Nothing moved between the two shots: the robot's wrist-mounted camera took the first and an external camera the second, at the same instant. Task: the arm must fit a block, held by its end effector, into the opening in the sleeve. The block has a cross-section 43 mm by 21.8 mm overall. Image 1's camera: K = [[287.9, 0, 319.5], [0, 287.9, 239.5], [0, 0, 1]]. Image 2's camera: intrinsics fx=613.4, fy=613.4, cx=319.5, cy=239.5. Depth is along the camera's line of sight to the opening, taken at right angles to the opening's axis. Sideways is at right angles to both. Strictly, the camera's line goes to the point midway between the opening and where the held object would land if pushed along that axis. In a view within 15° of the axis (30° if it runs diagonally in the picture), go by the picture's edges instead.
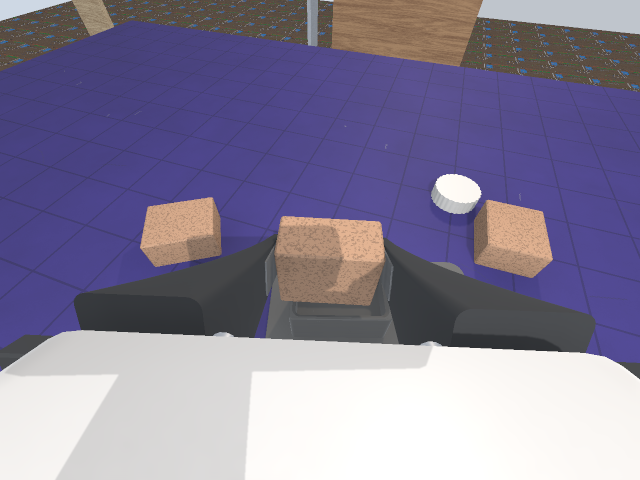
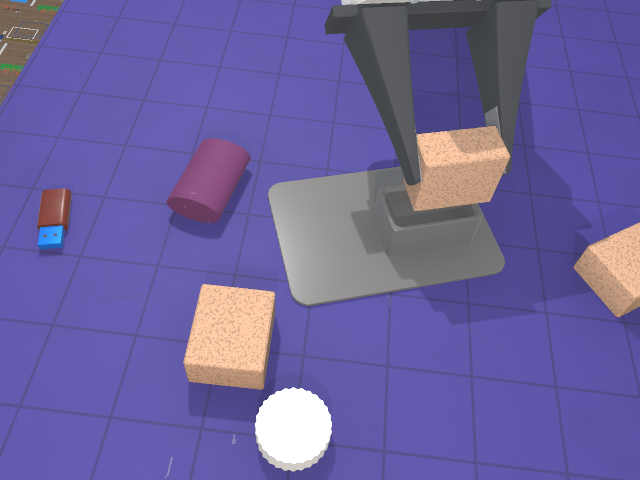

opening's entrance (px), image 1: (340, 292)
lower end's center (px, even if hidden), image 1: (326, 284)
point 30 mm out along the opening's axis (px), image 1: (344, 259)
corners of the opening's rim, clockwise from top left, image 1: (297, 271), (380, 272), (386, 314), (294, 313)
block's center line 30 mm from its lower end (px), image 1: (329, 246)
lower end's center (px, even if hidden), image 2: (446, 191)
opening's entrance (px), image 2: (430, 202)
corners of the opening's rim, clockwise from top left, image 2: (384, 191), (461, 180), (477, 213), (397, 225)
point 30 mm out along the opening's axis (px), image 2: (442, 164)
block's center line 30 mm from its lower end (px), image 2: (459, 153)
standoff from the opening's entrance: 7.7 mm
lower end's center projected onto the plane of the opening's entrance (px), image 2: (443, 200)
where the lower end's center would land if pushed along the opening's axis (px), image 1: (325, 291)
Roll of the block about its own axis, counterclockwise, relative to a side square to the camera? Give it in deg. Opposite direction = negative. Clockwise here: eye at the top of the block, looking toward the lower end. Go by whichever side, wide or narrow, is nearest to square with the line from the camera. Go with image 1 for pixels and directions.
3
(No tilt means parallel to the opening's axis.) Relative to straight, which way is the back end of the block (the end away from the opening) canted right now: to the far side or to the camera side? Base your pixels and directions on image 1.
Far side
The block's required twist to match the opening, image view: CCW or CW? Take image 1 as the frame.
CCW
